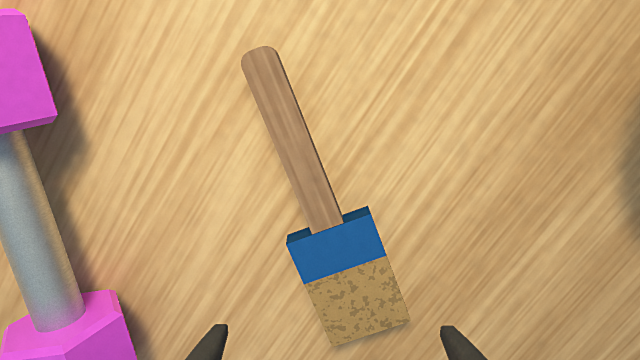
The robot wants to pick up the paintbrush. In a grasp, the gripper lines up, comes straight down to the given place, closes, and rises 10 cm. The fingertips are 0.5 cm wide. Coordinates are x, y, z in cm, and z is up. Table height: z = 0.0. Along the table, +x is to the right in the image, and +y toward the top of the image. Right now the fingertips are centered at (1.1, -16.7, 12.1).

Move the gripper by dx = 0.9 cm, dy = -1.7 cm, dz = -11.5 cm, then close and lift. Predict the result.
It's held firmly, and lifts cleanly.
